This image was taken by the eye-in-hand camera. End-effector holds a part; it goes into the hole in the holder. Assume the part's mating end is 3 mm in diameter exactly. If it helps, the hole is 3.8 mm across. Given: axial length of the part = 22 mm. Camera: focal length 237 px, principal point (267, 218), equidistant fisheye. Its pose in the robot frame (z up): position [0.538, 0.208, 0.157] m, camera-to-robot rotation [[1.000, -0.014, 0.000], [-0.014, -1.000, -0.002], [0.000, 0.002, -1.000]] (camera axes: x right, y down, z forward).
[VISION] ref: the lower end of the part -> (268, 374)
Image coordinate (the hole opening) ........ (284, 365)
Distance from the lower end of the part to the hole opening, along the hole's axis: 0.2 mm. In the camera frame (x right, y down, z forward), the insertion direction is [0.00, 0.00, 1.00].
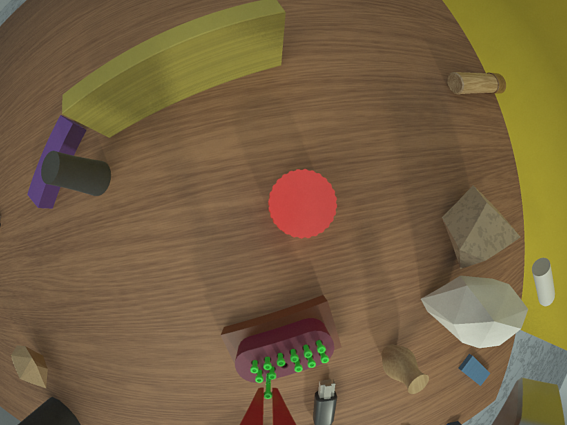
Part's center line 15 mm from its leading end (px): (268, 388)
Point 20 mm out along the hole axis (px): (286, 385)
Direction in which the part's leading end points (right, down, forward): [0.02, 0.04, 1.00]
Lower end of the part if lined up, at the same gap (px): (284, 365)
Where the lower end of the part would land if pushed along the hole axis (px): (268, 374)
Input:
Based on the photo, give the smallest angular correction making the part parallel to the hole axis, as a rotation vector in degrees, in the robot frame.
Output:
[2, 1, 0]
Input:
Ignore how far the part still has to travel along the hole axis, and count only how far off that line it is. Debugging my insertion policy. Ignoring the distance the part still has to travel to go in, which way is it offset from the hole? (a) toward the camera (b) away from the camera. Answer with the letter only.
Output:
b
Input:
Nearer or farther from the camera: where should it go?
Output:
nearer
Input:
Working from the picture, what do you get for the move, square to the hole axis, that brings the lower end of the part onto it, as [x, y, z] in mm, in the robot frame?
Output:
[9.7, 6.9, 0.0]
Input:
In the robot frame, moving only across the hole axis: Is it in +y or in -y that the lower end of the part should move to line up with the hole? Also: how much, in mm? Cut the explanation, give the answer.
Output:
6.9 mm +y
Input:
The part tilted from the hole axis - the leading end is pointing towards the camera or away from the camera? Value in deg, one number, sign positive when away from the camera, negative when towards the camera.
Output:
3
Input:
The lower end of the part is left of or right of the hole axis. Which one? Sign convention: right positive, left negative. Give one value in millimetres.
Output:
-10.0
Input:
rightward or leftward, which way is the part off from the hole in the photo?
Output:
leftward
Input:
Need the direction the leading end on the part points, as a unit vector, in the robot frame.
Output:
[0.02, -0.04, -1.00]
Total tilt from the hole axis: 3°
